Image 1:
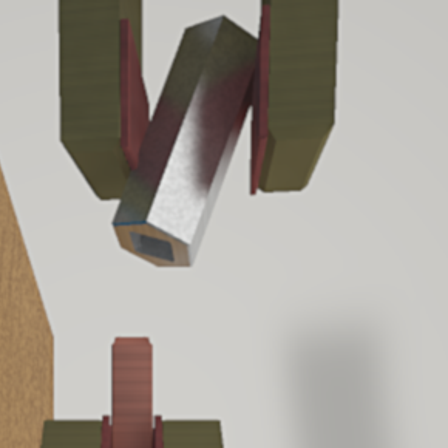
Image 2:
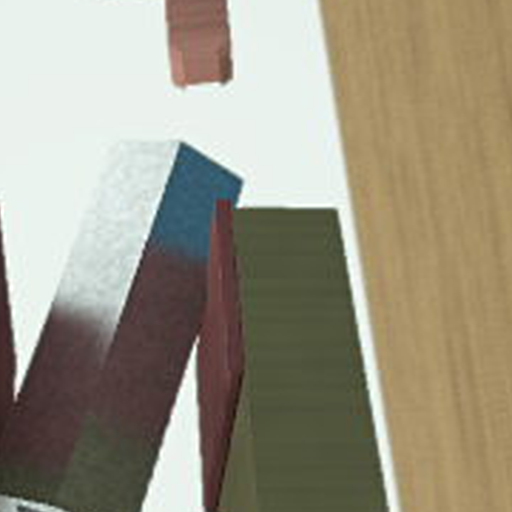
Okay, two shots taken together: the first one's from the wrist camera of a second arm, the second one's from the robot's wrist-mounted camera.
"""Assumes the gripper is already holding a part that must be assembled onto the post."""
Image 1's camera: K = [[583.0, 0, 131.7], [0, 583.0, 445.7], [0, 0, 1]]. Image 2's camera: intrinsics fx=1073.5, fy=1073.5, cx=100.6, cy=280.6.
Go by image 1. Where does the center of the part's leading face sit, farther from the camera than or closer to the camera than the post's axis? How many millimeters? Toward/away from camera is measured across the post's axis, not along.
0.2 mm closer

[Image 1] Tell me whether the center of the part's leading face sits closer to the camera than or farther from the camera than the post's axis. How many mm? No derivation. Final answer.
0.2 mm closer

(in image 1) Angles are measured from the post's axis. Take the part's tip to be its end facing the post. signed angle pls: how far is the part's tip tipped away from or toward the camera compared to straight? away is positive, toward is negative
-9°

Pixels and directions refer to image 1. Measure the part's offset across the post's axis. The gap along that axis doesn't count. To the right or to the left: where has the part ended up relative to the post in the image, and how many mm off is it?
To the right, 3.1 mm

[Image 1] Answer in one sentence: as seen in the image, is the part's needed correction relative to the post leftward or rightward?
Its needed correction is leftward.

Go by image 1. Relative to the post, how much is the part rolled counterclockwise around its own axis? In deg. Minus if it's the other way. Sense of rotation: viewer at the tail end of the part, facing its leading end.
-11

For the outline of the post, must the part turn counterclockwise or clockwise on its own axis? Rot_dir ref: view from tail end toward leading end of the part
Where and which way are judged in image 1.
counterclockwise

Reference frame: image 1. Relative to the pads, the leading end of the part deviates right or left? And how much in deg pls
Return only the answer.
18° left

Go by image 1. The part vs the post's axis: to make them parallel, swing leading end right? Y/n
yes

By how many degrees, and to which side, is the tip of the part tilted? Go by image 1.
20° to the left
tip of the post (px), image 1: x=132, y=338
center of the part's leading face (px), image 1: x=152, y=247
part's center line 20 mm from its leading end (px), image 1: x=195, y=130
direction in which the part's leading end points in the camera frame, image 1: [-0.34, 0.94, -0.09]
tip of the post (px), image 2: x=201, y=71
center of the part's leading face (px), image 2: x=175, y=177
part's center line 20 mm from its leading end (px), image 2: x=109, y=372
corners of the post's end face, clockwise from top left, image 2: x=173, y=55, x=226, y=49, x=228, y=87, x=178, y=92
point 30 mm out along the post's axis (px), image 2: x=220, y=323
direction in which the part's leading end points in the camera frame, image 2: [0.31, -0.87, 0.38]
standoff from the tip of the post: 13.8 mm
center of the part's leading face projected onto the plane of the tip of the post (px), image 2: x=170, y=73
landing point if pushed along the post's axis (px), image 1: x=152, y=337
